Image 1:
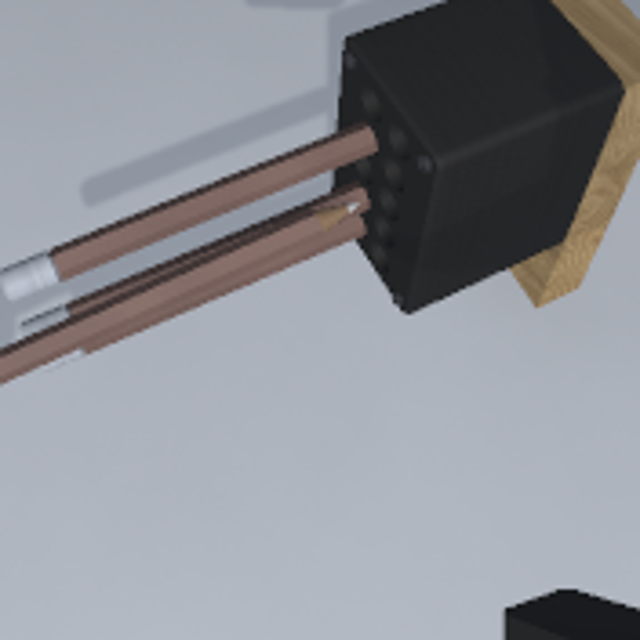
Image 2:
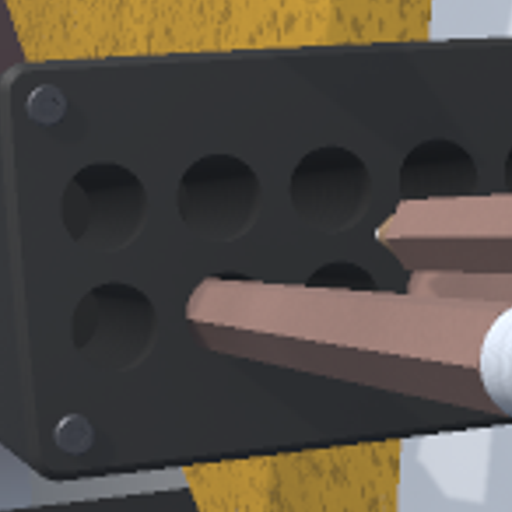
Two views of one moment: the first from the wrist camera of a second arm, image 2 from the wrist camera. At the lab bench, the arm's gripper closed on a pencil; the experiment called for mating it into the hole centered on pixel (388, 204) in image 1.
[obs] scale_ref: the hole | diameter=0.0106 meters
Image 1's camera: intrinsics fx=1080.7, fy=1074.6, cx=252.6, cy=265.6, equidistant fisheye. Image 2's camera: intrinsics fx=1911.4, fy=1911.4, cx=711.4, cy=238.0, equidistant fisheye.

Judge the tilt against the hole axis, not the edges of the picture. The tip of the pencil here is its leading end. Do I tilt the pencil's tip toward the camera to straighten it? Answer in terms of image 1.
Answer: No.
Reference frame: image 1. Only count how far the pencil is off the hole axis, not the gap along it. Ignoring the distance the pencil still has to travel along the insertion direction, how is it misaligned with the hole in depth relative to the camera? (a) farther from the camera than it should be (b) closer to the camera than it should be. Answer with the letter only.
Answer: a
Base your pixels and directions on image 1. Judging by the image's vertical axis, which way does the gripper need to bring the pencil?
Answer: Down
